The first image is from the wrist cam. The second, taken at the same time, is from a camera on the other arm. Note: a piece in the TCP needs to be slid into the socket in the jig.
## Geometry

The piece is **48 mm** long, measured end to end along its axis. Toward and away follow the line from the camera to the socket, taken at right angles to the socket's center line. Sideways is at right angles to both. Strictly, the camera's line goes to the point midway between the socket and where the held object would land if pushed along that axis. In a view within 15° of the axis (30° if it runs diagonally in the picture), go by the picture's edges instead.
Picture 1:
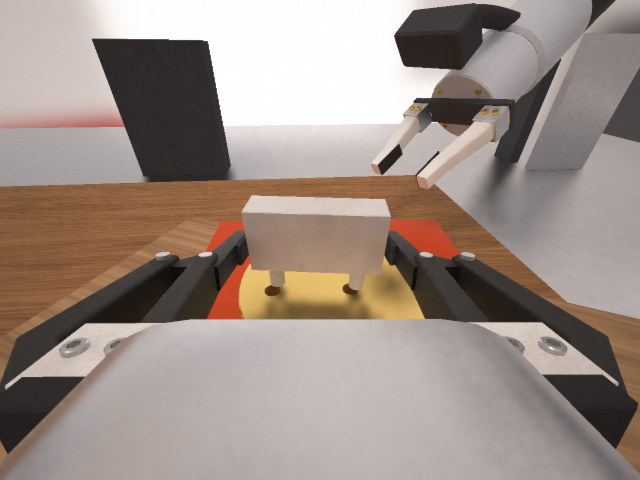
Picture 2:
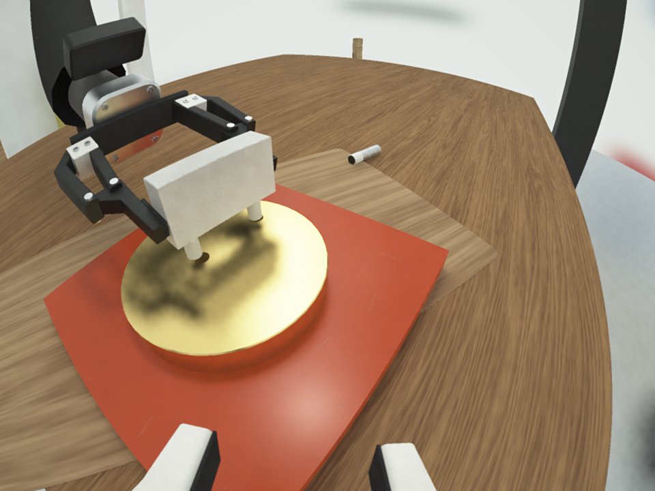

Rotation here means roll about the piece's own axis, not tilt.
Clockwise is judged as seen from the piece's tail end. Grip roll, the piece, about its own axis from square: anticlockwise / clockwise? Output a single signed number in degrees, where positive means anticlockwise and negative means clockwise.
-3.7

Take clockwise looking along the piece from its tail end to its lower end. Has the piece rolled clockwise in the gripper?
Yes
